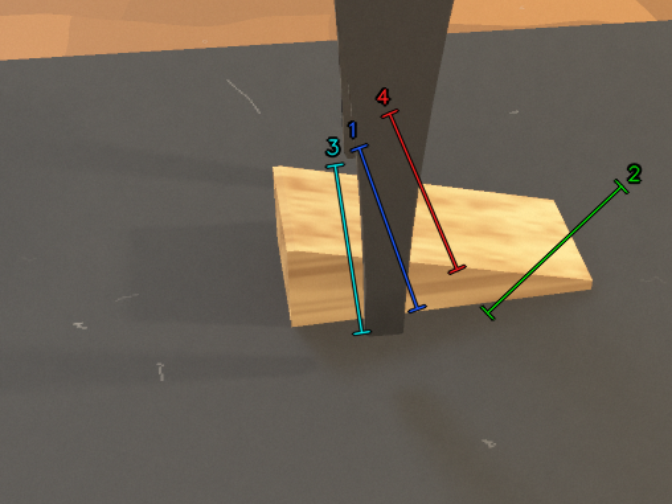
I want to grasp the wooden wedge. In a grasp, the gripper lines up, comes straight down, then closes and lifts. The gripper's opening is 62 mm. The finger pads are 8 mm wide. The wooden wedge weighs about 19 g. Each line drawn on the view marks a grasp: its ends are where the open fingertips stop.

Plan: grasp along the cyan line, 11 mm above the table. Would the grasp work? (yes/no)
yes
